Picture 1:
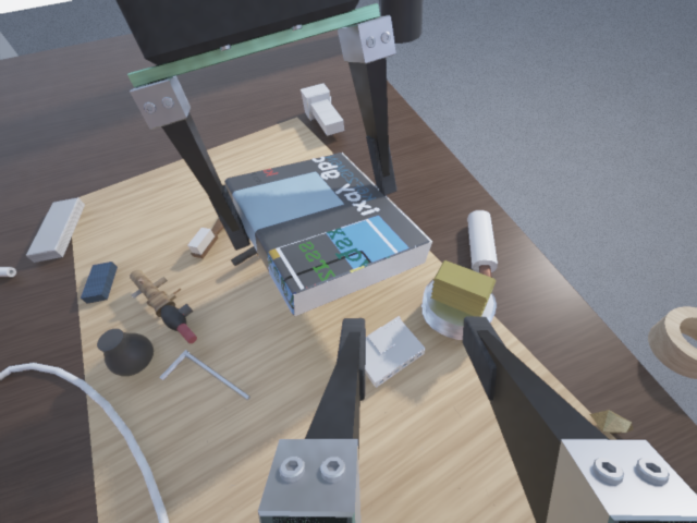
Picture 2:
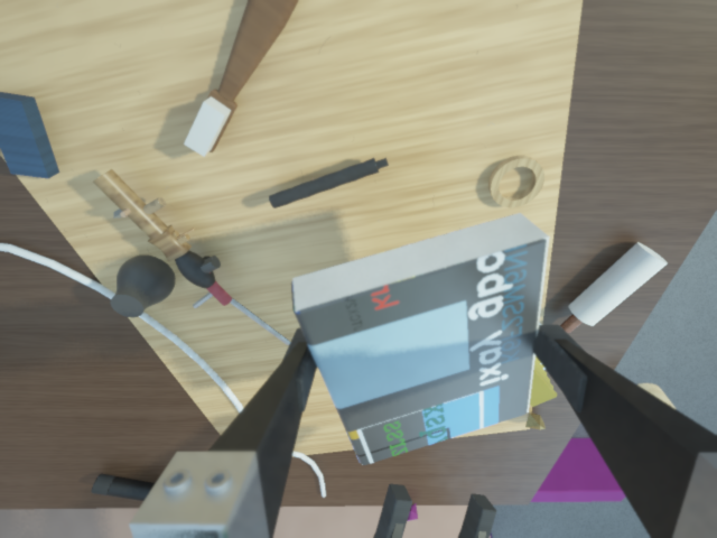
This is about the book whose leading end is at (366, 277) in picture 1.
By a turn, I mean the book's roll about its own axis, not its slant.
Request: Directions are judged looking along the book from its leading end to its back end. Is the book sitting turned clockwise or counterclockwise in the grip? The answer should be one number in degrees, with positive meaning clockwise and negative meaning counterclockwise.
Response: 13
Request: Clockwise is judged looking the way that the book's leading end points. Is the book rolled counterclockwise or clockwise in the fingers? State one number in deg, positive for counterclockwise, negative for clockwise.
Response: 13
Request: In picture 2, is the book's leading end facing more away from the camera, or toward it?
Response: Away
